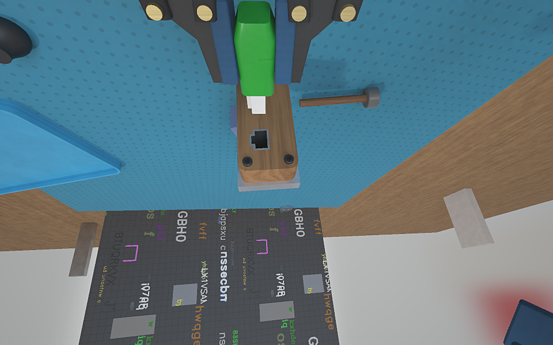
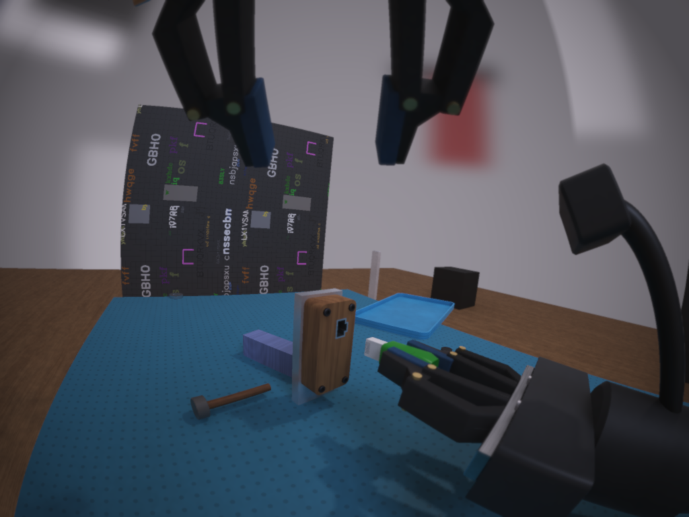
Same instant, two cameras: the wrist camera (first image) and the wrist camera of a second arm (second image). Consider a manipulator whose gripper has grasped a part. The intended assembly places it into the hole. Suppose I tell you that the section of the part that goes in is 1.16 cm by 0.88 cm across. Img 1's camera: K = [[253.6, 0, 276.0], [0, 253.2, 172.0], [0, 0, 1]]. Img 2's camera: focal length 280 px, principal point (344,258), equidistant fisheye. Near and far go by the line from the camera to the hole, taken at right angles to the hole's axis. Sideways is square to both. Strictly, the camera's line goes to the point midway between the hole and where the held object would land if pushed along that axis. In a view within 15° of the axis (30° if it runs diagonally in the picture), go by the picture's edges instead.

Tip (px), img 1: (258,104)
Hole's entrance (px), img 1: (261,139)
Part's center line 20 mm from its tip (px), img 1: (257,76)
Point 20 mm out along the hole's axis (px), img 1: (259,119)
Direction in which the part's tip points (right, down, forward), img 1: [-0.03, 0.38, 0.92]
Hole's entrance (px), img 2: (340,328)
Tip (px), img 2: (368,346)
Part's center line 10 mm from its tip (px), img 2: (380,350)
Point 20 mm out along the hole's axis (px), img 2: (361,337)
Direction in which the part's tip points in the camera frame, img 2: [-0.70, -0.09, 0.71]
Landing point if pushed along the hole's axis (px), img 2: (340,333)
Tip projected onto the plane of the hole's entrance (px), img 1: (260,133)

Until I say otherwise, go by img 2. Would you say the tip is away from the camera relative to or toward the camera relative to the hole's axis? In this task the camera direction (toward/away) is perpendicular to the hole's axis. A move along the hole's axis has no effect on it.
Away

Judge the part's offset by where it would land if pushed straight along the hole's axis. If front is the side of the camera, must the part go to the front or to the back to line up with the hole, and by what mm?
To the front, 2 mm.

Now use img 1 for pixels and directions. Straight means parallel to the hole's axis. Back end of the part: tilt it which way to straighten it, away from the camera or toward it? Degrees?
Away from the camera, 2.3°

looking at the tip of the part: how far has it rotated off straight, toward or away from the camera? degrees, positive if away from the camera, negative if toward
+2.3°

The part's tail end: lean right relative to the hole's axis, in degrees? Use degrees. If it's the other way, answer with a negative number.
0.1
